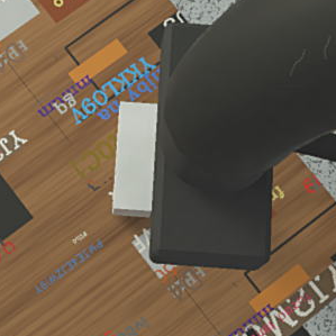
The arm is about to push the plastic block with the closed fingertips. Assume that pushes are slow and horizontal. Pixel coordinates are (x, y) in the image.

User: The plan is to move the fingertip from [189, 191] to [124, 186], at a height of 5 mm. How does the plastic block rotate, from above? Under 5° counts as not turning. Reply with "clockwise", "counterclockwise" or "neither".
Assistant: clockwise

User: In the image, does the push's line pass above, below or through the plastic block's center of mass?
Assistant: Below it
